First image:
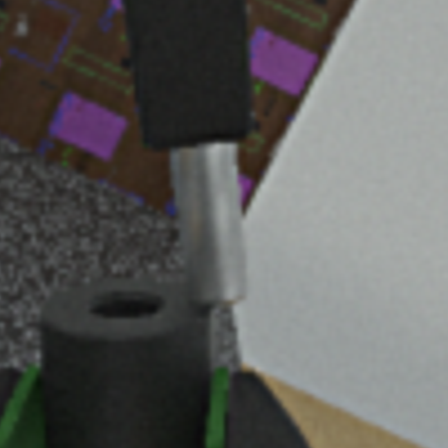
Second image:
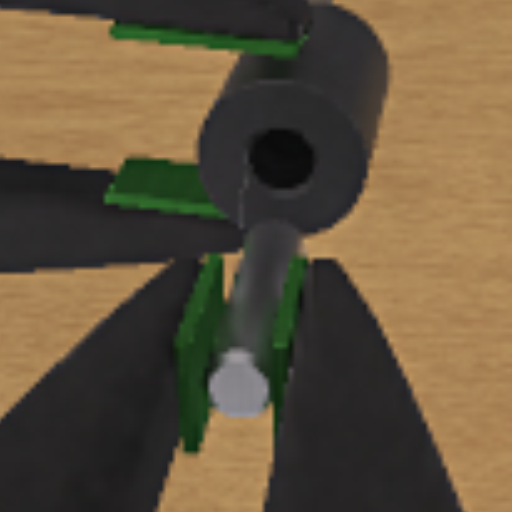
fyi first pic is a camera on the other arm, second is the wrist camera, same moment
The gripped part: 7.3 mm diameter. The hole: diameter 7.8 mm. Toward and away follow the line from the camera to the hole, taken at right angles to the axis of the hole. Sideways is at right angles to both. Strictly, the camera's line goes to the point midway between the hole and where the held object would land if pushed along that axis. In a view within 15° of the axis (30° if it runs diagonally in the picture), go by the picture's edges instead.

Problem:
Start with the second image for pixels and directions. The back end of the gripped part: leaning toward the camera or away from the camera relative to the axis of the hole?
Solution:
toward

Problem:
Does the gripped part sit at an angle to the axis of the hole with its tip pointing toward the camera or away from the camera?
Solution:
away

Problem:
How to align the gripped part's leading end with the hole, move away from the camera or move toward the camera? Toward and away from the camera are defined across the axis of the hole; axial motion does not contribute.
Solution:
toward

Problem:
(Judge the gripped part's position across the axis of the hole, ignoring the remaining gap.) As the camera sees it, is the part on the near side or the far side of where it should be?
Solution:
the far side

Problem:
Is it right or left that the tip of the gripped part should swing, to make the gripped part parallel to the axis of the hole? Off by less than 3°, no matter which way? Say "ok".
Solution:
ok
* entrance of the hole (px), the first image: (125, 304)
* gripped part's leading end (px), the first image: (218, 300)
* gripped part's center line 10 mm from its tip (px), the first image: (209, 215)
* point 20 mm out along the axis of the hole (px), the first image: (121, 134)
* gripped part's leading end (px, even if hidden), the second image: (275, 245)
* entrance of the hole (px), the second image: (280, 162)
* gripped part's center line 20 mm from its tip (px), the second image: (258, 312)
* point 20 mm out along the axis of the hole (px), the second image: (251, 238)
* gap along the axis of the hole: 0.5 mm
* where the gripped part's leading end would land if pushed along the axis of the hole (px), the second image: (276, 244)
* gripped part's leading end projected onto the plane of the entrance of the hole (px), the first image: (218, 304)

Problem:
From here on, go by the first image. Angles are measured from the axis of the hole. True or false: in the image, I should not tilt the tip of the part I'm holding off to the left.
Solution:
False
